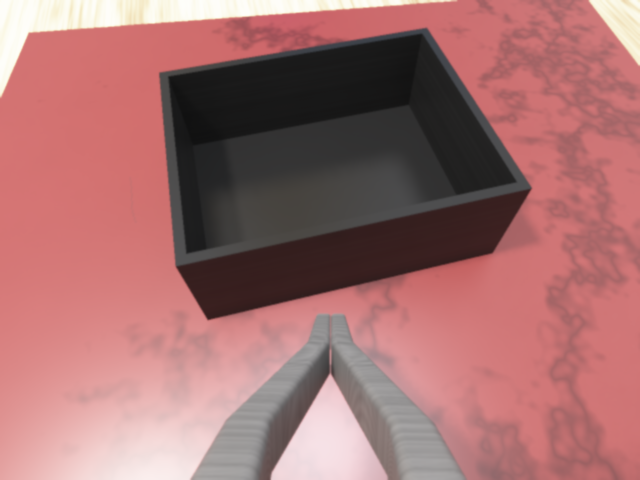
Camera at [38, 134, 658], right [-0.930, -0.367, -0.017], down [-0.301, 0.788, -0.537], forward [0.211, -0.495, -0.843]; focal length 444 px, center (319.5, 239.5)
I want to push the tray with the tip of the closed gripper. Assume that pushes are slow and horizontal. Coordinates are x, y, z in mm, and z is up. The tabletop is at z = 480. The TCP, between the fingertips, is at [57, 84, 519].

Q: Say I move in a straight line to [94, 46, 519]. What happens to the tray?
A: It slides, and turns clockwise by about 15° (seen from above).

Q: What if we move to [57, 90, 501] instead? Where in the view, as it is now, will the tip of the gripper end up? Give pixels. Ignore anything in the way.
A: [324, 363]

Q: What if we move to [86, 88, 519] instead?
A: [247, 311]
